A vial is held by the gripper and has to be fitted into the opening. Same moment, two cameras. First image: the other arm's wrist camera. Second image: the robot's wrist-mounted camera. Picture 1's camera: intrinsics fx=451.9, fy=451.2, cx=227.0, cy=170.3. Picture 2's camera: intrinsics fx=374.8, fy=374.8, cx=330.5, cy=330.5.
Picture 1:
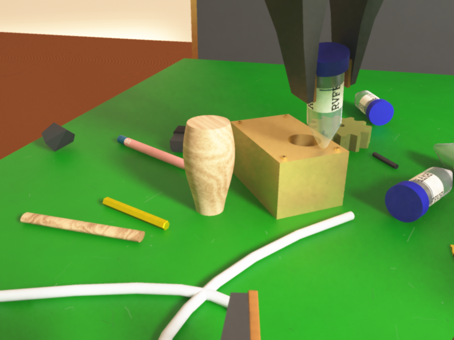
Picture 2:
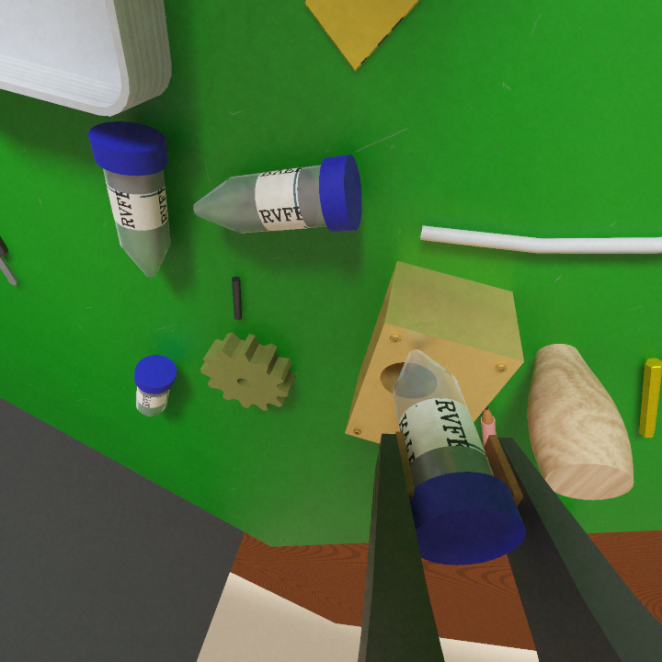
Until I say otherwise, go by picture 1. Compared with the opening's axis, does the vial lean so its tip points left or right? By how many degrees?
right, 3°

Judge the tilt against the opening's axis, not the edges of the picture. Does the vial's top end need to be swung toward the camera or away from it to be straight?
The top end needs to be swung away from the camera.

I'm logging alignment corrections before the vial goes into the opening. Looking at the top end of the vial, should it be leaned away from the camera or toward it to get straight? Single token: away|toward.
away

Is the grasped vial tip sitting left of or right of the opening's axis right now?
right

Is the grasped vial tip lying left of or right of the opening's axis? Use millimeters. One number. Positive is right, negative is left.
12.5

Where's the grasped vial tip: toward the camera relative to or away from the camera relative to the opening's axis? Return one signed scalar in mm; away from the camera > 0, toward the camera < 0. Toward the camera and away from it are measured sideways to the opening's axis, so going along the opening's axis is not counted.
-14.0

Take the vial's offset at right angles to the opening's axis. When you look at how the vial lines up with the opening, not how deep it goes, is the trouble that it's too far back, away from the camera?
No
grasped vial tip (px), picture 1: (323, 145)
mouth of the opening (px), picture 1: (304, 140)
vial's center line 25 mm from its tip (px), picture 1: (324, 112)
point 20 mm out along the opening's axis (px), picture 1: (306, 111)
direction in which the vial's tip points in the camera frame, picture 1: [0.11, 0.76, 0.64]
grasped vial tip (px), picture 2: (415, 355)
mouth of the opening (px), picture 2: (408, 381)
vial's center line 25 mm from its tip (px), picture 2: (429, 406)
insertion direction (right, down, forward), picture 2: [0.23, -0.68, 0.69]
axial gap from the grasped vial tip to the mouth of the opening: 2.7 mm
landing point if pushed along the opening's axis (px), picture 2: (415, 349)
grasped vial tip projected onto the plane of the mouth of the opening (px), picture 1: (322, 149)

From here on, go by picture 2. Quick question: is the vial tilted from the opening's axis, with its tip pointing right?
no

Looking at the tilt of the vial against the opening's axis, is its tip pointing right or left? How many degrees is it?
left, 14°
